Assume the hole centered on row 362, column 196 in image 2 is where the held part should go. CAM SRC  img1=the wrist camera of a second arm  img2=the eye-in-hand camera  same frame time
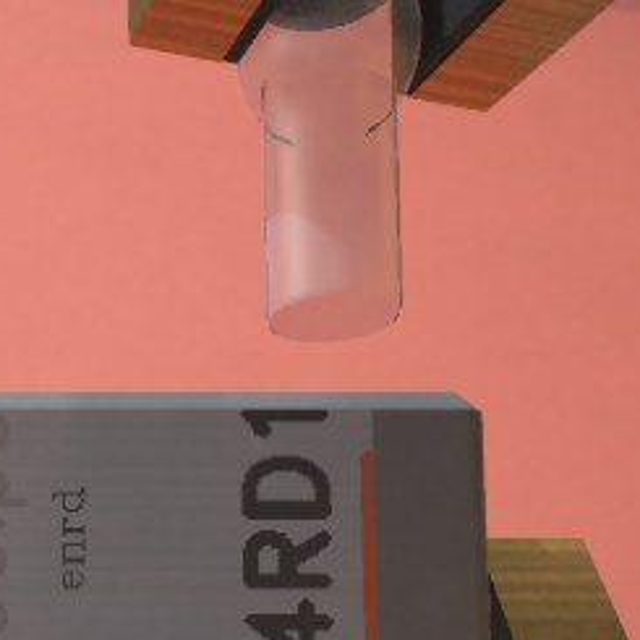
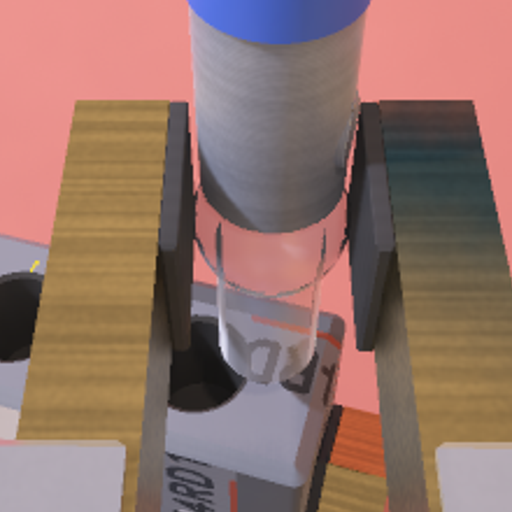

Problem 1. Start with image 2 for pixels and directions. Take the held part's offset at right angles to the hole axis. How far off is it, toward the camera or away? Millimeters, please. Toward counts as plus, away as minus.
+4 mm
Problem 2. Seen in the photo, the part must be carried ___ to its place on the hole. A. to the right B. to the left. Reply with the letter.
B
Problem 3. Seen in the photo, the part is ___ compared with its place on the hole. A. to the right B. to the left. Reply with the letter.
A
